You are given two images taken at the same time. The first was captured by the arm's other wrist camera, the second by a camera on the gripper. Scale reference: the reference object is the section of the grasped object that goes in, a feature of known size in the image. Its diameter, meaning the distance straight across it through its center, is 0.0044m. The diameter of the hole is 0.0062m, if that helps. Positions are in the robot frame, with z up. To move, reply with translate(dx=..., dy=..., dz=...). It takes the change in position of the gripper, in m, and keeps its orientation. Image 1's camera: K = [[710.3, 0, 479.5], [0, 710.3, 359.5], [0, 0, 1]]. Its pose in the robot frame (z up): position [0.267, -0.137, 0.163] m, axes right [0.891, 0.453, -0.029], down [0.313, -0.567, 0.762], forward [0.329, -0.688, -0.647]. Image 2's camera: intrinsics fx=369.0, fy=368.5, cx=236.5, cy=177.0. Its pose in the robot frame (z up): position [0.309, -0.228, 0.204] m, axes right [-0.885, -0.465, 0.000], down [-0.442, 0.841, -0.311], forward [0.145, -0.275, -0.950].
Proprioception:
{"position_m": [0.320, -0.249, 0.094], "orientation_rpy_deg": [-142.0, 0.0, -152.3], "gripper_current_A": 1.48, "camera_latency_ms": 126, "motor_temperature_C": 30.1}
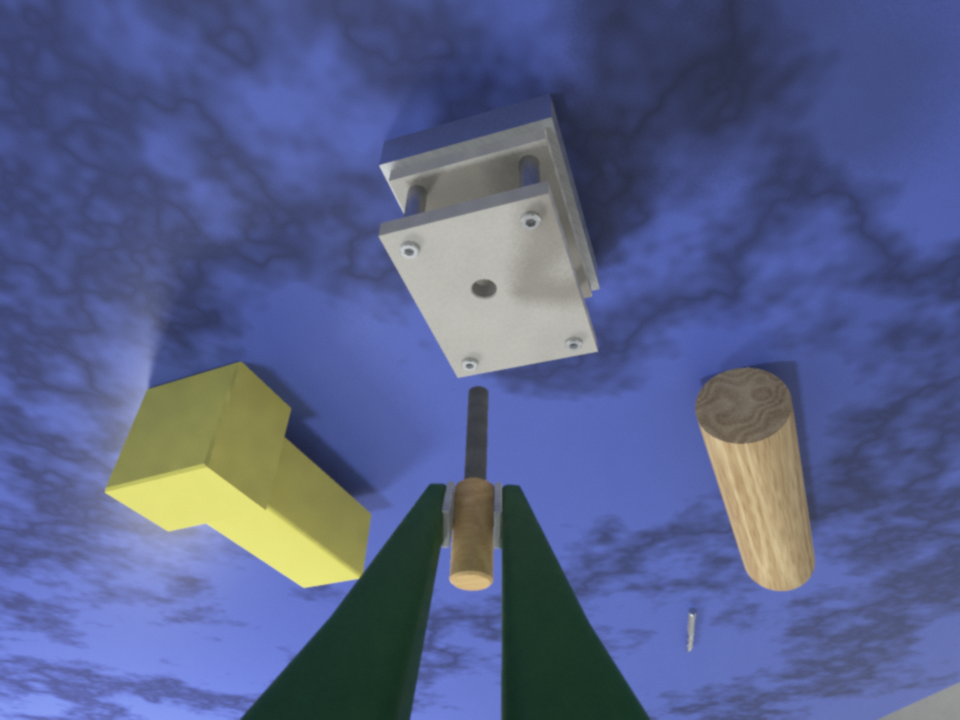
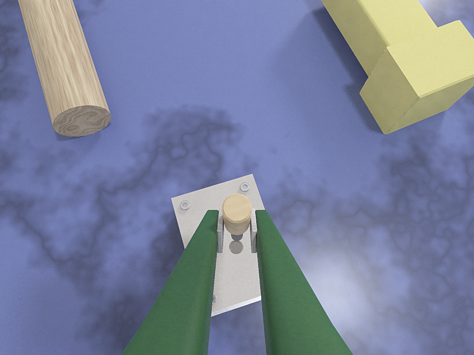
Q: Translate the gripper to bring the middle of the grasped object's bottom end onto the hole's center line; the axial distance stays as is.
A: translate(dx=0.000, dy=0.001, dz=0.000)
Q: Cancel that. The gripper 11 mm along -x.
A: translate(dx=-0.011, dy=0.000, dz=0.000)
